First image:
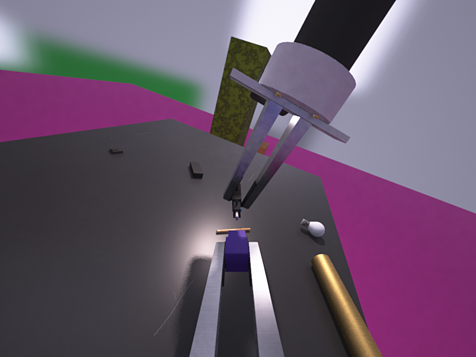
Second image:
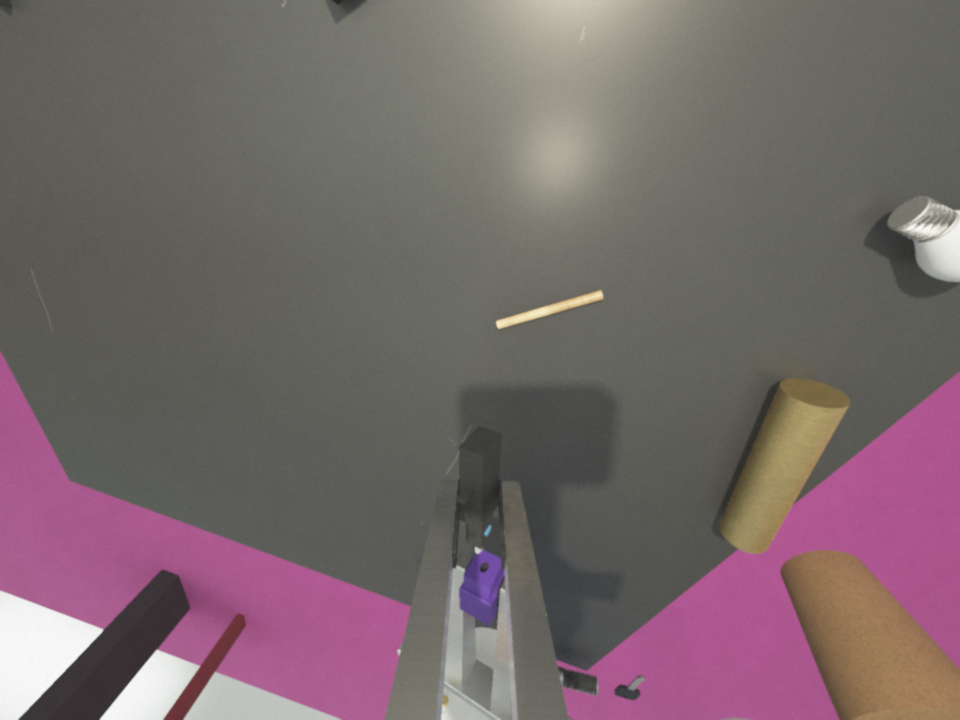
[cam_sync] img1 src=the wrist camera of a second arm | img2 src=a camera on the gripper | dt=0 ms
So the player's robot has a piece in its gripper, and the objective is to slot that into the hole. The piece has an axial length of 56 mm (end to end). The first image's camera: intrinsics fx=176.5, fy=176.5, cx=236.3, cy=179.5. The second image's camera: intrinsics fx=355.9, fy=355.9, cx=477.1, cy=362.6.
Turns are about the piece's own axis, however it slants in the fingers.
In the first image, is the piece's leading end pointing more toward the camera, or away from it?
toward
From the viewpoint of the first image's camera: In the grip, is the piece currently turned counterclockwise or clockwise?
counterclockwise
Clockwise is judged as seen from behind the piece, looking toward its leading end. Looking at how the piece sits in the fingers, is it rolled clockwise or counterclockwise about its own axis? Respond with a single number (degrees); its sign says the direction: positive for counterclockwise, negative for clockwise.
-28
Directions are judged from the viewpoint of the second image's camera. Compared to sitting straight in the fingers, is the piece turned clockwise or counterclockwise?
clockwise
